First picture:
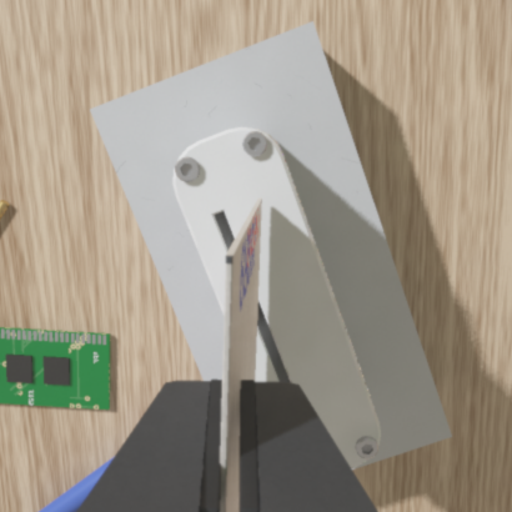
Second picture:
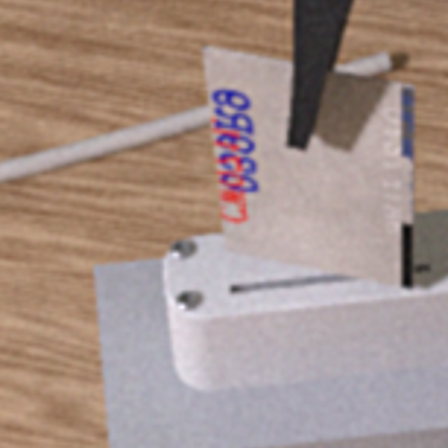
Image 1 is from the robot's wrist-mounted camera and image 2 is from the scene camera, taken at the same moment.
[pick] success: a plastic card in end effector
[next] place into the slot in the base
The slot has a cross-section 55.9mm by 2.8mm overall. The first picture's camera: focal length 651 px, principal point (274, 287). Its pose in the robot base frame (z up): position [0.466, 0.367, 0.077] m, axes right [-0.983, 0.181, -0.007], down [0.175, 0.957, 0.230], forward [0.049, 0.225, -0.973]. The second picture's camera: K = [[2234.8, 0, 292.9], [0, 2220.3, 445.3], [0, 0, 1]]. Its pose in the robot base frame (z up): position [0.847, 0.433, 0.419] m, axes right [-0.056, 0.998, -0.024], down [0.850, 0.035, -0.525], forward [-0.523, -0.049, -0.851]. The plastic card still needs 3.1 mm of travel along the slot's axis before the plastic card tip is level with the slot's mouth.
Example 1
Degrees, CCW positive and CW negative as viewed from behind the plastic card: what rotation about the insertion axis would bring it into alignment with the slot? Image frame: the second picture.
23°
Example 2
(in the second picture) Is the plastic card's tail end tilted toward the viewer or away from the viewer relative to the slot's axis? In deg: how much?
Toward, 1 degree
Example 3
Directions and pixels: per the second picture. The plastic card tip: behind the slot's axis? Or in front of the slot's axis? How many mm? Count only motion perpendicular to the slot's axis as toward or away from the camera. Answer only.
Behind, 0.6 mm
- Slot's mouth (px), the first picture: (257, 312)
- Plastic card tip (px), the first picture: (256, 303)
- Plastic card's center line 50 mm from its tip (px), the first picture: (243, 369)
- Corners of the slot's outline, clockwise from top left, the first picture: (213, 214), (223, 211), (298, 404), (289, 407)
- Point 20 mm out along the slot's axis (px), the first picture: (254, 335)
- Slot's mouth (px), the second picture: (330, 277)
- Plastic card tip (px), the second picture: (319, 269)
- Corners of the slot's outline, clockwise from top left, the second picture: (231, 284), (429, 262), (430, 270), (232, 292)
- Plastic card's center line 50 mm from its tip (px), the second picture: (312, 157)
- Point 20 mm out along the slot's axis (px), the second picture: (330, 234)
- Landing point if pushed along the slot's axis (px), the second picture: (319, 276)
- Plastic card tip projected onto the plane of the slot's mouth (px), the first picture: (256, 300)
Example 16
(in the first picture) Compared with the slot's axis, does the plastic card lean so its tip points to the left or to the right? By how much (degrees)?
Right, 1 degree
